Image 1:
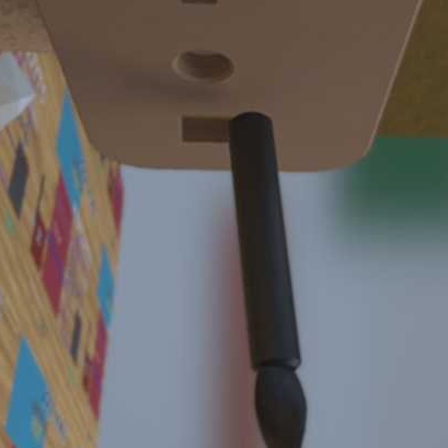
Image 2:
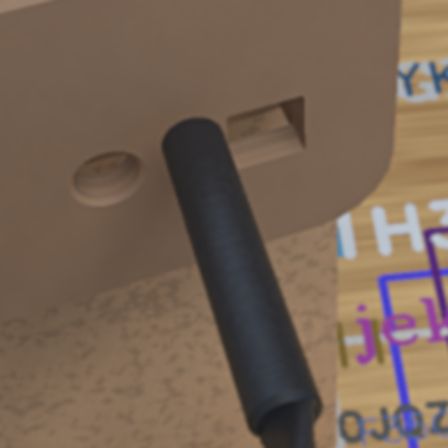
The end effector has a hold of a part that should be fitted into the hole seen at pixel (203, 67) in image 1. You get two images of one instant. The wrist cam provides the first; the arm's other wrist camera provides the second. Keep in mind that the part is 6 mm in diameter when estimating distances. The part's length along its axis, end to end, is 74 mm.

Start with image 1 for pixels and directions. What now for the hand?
Tilt the part's back end 5.9° left and 4.5° to the far side, pivoting on its leading end. Move the part 6 mm left and 8 mm to the near side. Then guide it straight in.
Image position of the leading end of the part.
[249, 121]
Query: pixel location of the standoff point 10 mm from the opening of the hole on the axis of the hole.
[200, 141]
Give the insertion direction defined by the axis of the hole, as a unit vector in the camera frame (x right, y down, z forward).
[0.01, -0.95, 0.32]
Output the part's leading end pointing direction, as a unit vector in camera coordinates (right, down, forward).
[-0.10, -0.92, 0.38]
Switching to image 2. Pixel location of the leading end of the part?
[191, 138]
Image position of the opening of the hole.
[108, 179]
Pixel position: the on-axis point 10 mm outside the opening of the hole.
[136, 256]
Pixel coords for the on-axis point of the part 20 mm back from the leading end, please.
[243, 292]
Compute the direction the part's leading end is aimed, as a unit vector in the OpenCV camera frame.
[-0.28, -0.66, 0.70]
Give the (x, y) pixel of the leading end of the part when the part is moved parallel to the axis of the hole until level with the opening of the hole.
[182, 116]
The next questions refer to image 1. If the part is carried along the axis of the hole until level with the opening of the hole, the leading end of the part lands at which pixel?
[249, 101]
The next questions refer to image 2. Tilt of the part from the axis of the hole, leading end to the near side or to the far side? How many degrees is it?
6.6° to the far side
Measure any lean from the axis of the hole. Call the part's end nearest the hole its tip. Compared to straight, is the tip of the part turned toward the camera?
No
